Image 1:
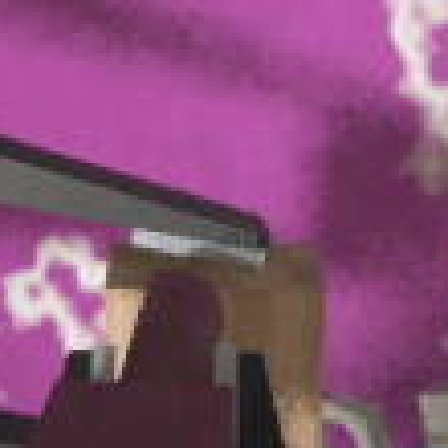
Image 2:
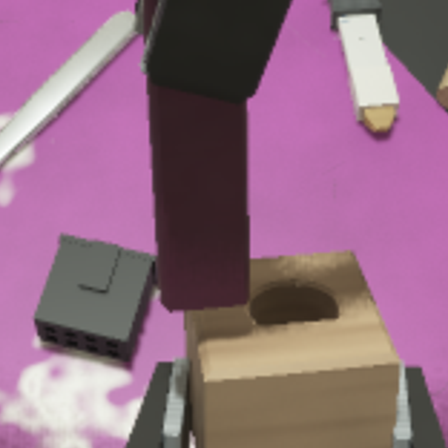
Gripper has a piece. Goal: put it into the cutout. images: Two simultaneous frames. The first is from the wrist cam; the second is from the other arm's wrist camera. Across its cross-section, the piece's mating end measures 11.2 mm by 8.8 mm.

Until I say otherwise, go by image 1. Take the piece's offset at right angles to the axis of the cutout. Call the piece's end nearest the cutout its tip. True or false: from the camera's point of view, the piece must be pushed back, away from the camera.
True

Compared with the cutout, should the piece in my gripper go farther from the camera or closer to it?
It should go farther from the camera.

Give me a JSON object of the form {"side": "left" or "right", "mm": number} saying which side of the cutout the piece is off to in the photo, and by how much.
{"side": "left", "mm": 3.9}

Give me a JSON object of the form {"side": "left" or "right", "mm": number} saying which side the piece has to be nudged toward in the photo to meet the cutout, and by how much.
{"side": "right", "mm": 3.9}

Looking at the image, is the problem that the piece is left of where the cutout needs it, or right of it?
It's left of it.

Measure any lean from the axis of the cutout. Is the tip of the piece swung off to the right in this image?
Yes.

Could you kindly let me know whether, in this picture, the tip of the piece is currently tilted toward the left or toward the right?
The tip is tilted toward the right.

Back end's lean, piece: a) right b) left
b
